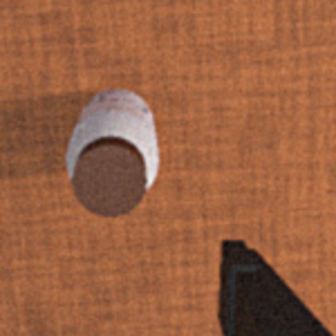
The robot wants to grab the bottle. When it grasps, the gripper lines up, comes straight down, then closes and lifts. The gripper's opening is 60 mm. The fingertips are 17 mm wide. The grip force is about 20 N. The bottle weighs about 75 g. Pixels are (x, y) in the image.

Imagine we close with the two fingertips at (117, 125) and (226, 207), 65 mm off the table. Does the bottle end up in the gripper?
No.
